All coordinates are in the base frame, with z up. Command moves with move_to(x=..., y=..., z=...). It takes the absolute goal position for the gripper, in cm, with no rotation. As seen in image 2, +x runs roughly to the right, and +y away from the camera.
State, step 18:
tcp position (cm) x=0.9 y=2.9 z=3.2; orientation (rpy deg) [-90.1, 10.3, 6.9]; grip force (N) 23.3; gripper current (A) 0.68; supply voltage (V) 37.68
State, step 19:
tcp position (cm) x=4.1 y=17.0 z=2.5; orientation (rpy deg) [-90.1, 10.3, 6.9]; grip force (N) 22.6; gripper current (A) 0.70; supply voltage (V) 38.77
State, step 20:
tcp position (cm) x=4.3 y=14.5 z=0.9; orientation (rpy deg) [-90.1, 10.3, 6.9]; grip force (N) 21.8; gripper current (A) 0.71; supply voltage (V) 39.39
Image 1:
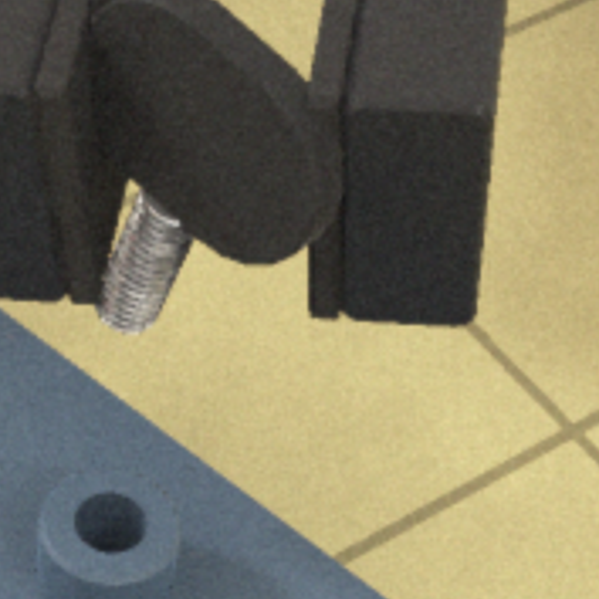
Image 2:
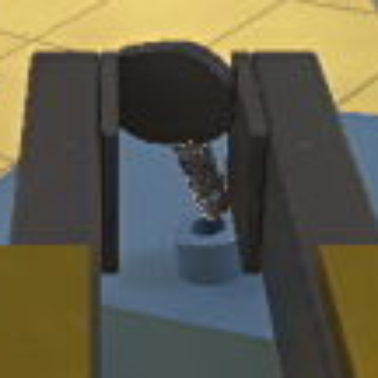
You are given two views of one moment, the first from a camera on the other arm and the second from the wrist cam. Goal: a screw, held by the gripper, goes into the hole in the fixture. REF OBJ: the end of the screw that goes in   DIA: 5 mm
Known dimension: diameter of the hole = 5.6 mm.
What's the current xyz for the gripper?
x=4.3 y=14.5 z=0.9

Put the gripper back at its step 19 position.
move_to(x=4.1, y=17.0, z=2.5)

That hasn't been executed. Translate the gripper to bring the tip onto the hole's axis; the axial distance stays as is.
move_to(x=4.0, y=15.7, z=0.9)

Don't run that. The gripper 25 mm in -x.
move_to(x=1.8, y=14.5, z=0.9)
